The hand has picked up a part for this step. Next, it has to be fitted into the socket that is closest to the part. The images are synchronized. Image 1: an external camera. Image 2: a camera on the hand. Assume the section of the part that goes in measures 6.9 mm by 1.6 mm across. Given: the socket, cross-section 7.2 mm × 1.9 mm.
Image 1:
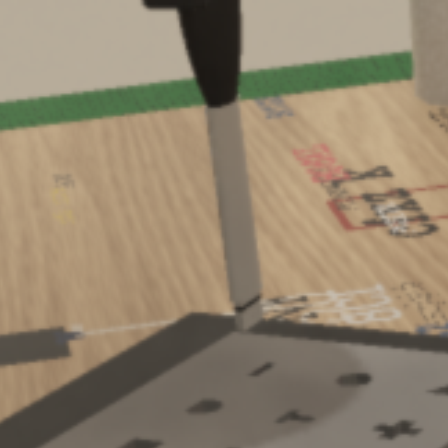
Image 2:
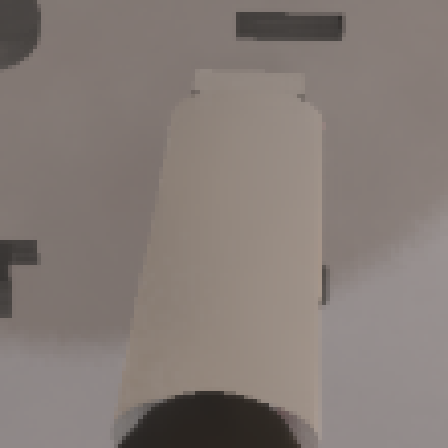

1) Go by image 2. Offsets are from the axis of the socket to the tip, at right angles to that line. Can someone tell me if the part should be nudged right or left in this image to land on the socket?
It should be nudged right.
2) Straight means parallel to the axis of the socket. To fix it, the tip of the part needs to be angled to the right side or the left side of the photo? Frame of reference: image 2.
It needs to be angled to the left side.
